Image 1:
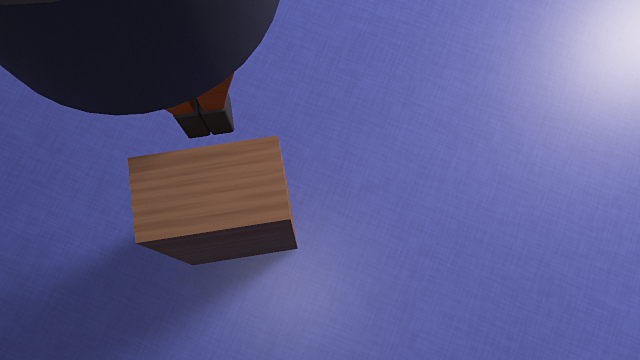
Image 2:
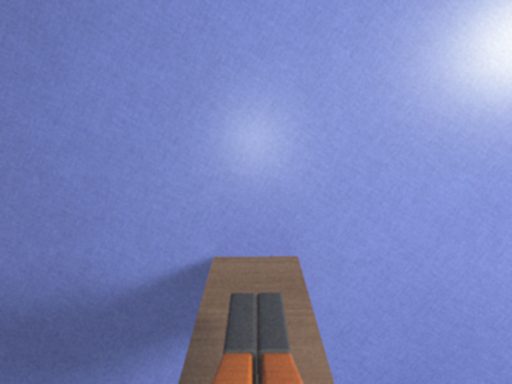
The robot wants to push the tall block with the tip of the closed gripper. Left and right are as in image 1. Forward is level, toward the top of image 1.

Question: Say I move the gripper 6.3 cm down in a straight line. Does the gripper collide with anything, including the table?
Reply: No.
